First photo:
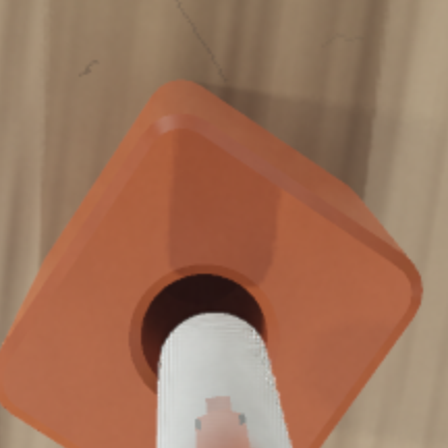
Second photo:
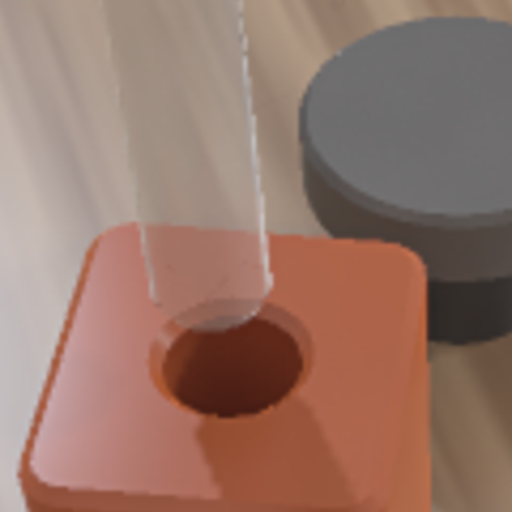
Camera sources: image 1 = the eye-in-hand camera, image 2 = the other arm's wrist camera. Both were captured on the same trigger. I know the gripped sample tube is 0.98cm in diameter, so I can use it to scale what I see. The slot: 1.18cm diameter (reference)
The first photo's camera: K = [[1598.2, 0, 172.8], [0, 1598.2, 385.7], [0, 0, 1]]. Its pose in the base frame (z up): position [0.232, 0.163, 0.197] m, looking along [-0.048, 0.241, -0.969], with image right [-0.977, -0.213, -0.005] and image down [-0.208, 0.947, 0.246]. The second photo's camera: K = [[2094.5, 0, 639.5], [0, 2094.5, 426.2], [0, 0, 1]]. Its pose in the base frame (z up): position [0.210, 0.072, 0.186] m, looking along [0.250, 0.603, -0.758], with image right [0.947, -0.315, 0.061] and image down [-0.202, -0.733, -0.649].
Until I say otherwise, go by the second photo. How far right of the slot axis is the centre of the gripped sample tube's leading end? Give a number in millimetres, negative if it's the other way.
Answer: -1
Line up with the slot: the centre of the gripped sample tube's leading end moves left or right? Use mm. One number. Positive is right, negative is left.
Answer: +1
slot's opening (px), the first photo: (204, 338)
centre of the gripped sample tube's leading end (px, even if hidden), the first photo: (214, 364)
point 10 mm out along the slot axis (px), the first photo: (205, 363)
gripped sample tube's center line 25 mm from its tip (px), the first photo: (222, 443)
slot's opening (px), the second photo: (231, 356)
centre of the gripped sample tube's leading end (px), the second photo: (211, 292)
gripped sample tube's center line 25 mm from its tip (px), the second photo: (178, 55)
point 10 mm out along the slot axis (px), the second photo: (221, 274)
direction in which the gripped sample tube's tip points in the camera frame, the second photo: [-0.06, 0.65, 0.76]
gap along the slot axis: 8 mm
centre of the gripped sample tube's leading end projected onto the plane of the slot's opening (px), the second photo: (220, 354)
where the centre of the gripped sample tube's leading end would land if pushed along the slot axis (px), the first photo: (212, 345)
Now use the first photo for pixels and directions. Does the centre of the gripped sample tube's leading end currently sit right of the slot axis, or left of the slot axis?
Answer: right
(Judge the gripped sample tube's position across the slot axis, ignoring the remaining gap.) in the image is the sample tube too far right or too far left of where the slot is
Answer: too far right
